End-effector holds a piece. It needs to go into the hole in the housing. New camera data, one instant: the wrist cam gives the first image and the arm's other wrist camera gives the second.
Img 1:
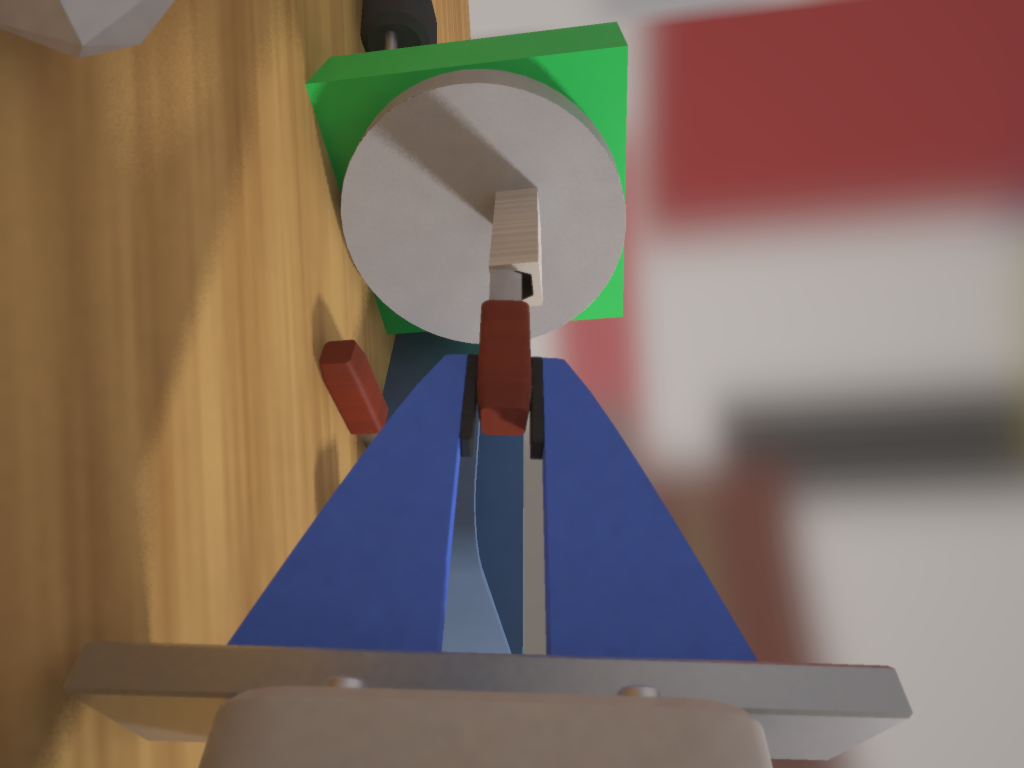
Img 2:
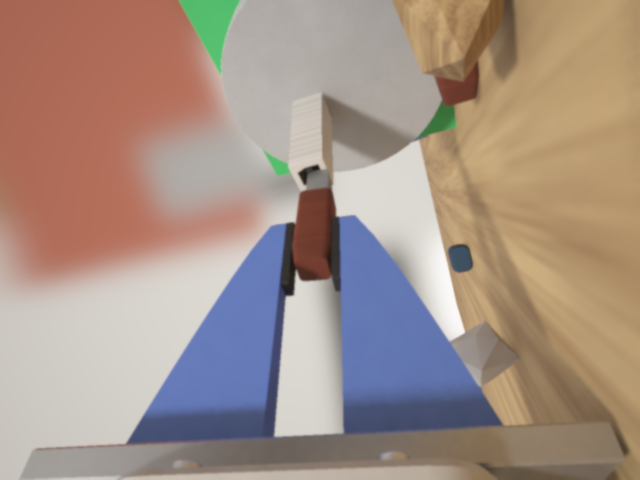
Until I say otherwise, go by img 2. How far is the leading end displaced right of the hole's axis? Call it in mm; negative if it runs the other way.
2.9
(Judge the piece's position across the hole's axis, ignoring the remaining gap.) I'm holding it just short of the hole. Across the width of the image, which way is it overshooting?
To the right.
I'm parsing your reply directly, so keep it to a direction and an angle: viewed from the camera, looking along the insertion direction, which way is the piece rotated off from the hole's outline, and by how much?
clockwise 9°
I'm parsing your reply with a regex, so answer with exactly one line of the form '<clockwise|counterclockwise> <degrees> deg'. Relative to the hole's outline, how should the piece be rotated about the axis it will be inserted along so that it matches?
counterclockwise 9 deg
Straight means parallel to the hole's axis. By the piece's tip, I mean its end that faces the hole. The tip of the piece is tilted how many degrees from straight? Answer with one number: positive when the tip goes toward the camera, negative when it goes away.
-6°
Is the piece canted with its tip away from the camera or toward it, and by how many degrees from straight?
Tip away from the camera, 6°
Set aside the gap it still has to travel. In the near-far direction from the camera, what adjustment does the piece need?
Move it nearer the camera.
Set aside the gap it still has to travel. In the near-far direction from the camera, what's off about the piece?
It's too far from the camera.
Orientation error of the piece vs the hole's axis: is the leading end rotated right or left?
Right
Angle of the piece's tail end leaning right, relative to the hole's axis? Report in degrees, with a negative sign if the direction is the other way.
-3
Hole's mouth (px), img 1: [516, 286]
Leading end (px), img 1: [505, 282]
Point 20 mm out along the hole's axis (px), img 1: [514, 337]
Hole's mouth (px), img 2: [311, 176]
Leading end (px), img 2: [319, 179]
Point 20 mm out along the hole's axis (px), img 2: [310, 219]
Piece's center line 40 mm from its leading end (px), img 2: [313, 265]
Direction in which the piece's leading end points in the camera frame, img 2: [0.05, -0.69, 0.72]
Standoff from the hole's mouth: 0.6 mm
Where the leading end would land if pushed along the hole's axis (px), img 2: [319, 178]
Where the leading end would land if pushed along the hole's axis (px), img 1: [505, 280]
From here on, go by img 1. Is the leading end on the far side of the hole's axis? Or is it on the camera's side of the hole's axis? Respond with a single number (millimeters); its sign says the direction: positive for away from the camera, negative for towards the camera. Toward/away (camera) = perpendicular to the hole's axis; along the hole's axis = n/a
-1.4
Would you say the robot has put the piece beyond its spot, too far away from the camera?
No
